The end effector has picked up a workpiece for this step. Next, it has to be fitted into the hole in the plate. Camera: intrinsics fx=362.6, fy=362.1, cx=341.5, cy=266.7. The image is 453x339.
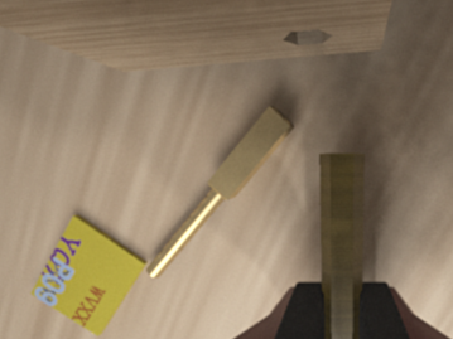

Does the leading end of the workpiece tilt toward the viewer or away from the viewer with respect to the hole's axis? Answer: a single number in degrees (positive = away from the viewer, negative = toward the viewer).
+1
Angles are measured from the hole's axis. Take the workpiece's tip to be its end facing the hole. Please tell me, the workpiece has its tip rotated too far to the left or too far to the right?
Too far to the right.
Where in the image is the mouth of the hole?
(307, 37)
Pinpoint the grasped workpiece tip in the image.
(341, 153)
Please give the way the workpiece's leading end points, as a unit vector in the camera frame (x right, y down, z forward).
[0.00, -0.96, -0.26]
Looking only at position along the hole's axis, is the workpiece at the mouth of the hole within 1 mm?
no
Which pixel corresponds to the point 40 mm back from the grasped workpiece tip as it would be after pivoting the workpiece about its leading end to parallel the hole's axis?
(352, 320)
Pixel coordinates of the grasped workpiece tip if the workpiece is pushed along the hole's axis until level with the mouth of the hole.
(334, 36)
